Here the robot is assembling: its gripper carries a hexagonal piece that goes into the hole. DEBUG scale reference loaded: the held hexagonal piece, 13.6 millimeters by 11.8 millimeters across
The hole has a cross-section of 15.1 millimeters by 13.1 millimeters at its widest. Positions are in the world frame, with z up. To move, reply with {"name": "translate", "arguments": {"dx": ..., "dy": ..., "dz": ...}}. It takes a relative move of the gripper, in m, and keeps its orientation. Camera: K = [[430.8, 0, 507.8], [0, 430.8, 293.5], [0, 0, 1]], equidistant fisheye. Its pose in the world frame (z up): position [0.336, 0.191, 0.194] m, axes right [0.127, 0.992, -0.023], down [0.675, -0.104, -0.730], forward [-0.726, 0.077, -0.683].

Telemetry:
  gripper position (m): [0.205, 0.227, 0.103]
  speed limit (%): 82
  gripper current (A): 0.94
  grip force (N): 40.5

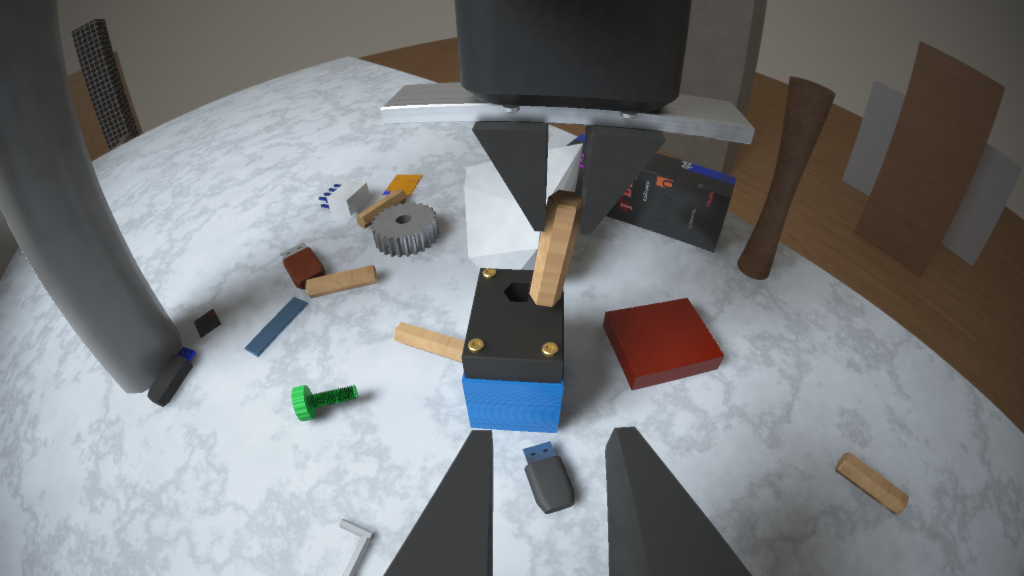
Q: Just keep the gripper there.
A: {"name": "translate", "arguments": {"dx": 0.000, "dy": 0.000, "dz": 0.000}}
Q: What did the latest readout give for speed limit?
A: 82%
